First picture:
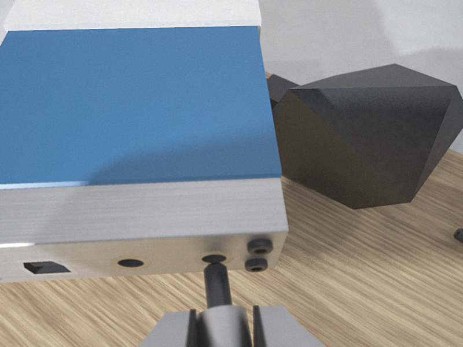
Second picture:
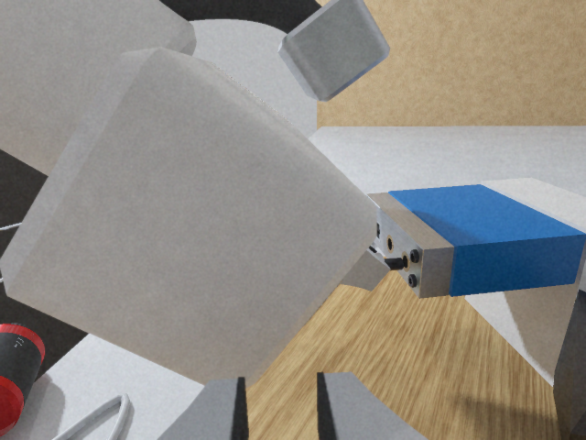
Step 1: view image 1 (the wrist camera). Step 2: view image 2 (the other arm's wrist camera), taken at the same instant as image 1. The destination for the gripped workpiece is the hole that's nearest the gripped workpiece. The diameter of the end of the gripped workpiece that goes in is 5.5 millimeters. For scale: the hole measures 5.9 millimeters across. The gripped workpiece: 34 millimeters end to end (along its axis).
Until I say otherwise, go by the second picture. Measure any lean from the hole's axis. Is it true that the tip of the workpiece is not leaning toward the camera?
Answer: Yes
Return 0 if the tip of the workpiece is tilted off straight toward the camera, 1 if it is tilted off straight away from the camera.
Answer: 1
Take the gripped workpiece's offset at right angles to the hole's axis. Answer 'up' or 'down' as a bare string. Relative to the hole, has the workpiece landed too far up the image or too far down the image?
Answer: down
